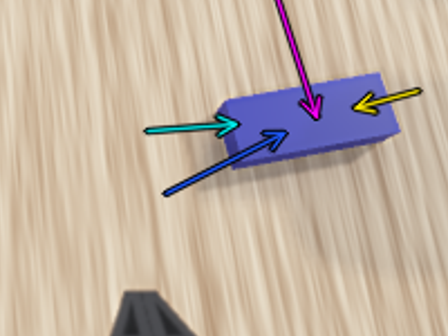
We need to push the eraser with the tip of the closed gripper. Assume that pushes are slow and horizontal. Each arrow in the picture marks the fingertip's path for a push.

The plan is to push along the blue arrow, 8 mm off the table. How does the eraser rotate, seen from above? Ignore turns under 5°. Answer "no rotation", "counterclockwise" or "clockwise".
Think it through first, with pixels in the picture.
The push goes from [165, 193] to [284, 133].
In the picture, it goes mostly right.
The center of mass is at [305, 121].
The push's line passes through the center of mass.
Pushing right, through the center of mass, slides it with almost no turn.
Answer: no rotation
